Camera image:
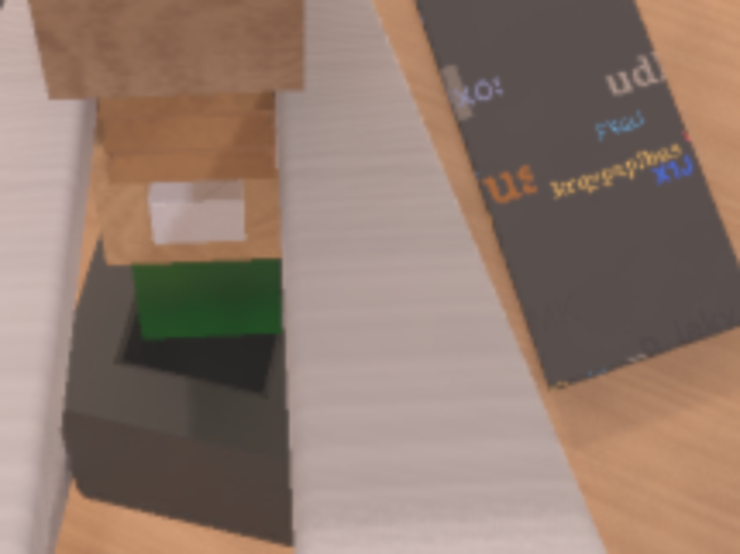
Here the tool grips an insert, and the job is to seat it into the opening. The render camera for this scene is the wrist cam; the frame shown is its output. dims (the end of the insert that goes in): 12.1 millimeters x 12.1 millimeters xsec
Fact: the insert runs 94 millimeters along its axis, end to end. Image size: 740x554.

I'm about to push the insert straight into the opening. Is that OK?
Not yet. Roll the insert 16° clockwise, as seen from its tail end. Then slide it straight in.

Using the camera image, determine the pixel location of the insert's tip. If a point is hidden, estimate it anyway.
x=212, y=272

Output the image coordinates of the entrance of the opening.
x=210, y=306

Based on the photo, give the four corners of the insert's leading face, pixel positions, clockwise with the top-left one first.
x=148, y=215, x=274, y=210, x=278, y=332, x=146, y=338

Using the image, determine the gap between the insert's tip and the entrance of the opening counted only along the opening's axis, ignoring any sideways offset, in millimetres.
7.5

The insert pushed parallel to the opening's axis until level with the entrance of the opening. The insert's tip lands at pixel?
x=214, y=306
